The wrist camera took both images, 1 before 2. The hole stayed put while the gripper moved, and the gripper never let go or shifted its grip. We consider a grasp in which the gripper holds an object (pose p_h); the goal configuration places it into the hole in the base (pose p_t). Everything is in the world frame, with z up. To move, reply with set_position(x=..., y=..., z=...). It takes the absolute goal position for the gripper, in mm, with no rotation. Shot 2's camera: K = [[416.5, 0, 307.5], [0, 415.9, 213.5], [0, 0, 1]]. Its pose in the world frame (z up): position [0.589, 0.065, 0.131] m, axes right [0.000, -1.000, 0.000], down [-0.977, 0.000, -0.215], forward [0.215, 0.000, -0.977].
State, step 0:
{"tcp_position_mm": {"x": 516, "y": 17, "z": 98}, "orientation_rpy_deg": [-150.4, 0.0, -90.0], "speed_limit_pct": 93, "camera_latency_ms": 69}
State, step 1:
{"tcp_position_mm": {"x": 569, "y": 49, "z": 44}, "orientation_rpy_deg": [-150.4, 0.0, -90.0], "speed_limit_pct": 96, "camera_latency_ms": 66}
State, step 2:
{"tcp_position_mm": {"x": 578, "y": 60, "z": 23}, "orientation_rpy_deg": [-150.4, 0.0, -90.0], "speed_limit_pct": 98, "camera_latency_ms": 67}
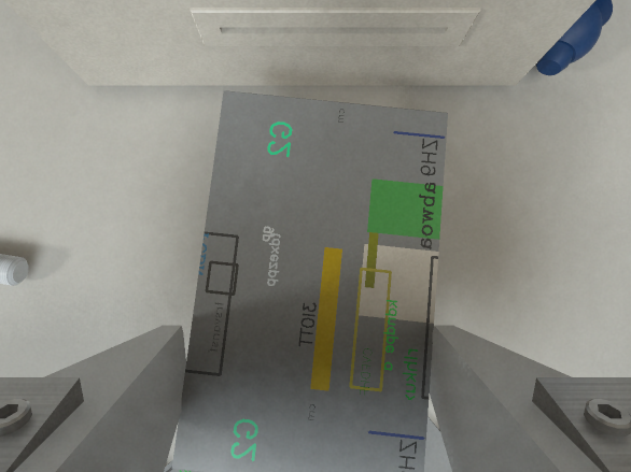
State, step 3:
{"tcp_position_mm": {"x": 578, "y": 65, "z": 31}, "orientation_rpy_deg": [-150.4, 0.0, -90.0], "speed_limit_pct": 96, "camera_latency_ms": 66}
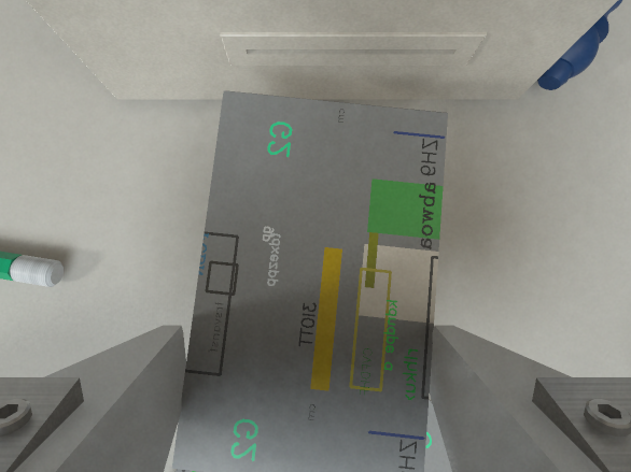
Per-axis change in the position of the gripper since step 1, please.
{"x": 9, "y": 16, "z": -13}
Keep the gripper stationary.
set_position(x=578, y=65, z=31)
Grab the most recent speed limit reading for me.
96%
